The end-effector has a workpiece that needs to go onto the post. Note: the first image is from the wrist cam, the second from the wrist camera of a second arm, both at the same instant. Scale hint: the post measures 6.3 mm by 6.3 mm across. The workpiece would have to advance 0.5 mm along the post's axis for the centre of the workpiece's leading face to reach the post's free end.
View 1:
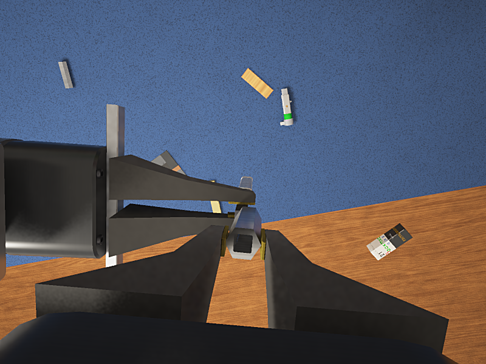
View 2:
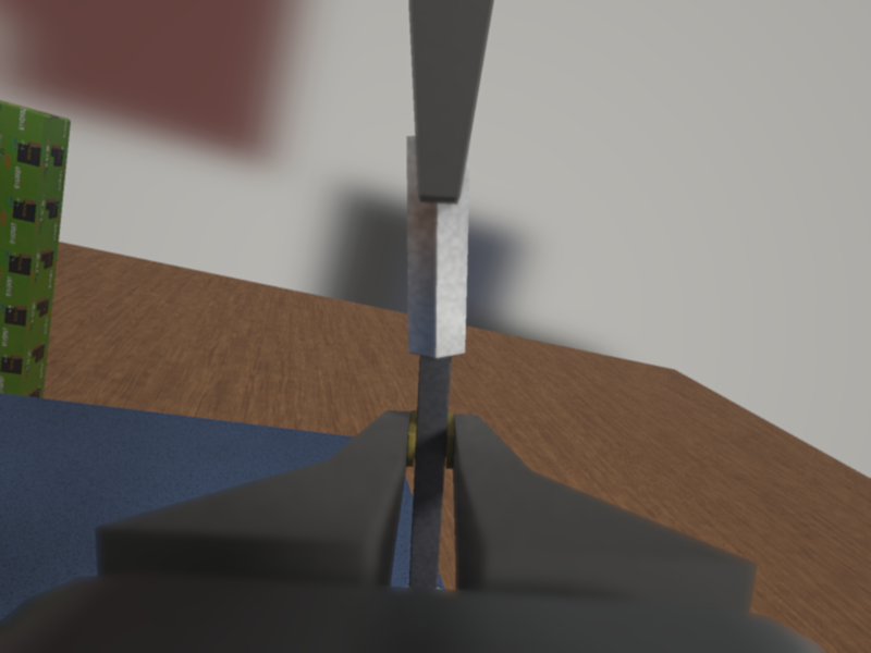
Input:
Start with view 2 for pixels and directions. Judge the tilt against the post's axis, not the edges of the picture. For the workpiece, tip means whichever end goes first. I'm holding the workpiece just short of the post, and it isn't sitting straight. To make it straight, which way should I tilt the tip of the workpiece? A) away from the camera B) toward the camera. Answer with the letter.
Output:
B
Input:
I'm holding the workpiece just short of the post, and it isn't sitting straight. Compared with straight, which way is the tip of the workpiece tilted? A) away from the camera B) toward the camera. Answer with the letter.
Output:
A
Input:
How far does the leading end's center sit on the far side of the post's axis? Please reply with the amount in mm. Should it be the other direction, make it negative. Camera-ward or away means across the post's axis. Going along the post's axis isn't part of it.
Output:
4.0
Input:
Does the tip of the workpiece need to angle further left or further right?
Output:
Further left
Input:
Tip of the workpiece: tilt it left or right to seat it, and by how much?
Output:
Left by 2°
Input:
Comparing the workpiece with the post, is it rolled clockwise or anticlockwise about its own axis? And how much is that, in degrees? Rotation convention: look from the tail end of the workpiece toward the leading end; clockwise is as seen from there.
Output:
0°
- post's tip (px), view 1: (240, 216)
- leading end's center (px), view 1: (248, 218)
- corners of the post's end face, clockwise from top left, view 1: (234, 210), (247, 211), (246, 223), (234, 222)
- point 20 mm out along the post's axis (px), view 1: (238, 228)
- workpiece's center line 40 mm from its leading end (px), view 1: (243, 242)
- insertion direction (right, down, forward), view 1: [0.04, -0.14, 0.99]
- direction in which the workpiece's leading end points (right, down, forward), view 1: [0.07, -0.10, 0.99]
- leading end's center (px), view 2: (436, 348)
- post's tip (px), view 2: (435, 356)
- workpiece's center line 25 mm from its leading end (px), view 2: (437, 227)
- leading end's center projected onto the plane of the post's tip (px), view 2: (436, 350)
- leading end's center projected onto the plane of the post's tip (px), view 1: (248, 217)
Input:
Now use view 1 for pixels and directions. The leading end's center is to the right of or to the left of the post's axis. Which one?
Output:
right
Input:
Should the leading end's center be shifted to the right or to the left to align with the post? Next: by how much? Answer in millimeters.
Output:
left, 4.0 mm
